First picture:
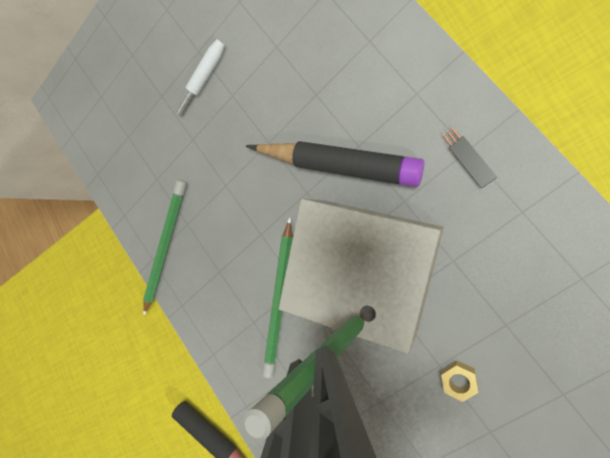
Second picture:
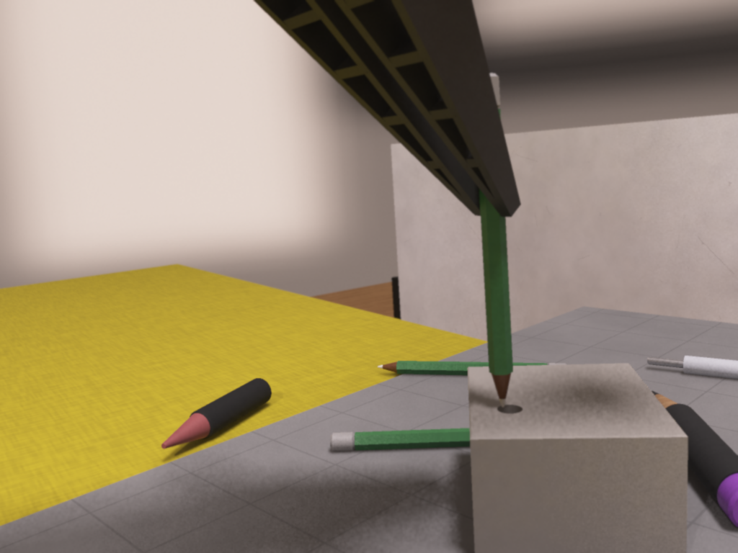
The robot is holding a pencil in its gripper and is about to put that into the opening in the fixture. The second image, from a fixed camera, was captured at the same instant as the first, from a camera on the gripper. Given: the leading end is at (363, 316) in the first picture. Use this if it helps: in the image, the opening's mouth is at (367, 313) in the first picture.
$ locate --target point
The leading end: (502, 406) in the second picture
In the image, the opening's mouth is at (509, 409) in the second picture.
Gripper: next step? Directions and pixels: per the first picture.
Shift the pencil 0.2 cm right and 0.2 cm toward the top of the picture. Then guide it straight in.
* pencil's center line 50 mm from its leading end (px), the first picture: (327, 353)
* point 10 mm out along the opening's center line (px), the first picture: (362, 319)
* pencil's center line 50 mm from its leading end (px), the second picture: (494, 247)
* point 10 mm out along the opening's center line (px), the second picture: (508, 378)
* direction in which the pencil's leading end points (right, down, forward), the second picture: [0.08, 0.99, 0.15]
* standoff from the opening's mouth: 0.0 cm
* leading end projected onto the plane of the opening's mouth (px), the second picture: (502, 407)
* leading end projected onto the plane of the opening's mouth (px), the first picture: (363, 316)
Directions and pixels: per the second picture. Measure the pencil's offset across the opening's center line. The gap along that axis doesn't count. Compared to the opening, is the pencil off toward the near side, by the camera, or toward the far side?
Toward the far side, 2 mm.
